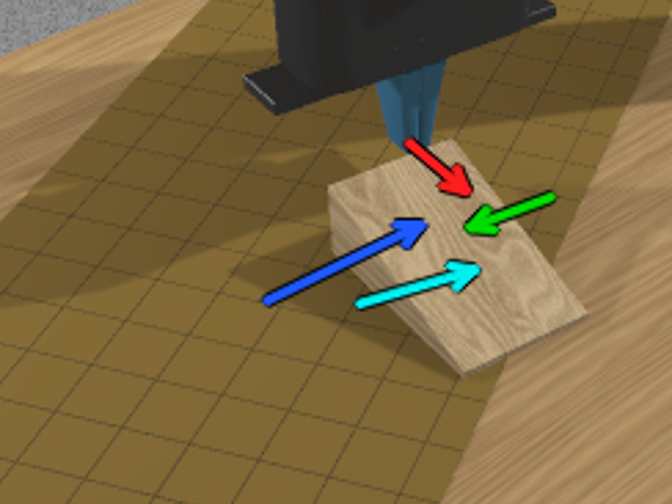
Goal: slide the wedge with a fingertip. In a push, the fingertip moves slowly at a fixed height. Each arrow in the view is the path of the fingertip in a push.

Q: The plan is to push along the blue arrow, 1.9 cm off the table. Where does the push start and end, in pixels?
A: From (267, 300) to (420, 225)

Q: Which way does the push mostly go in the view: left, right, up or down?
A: right

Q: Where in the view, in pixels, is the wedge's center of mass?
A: (438, 246)

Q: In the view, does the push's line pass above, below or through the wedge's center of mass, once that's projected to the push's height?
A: Above it

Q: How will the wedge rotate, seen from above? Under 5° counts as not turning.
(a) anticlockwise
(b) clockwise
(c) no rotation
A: b
